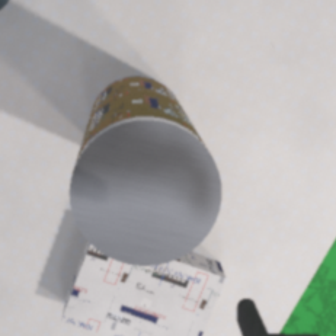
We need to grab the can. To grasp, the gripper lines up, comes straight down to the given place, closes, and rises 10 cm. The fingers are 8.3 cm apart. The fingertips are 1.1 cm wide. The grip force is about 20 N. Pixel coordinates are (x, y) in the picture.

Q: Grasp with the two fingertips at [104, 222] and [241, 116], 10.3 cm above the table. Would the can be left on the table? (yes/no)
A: yes
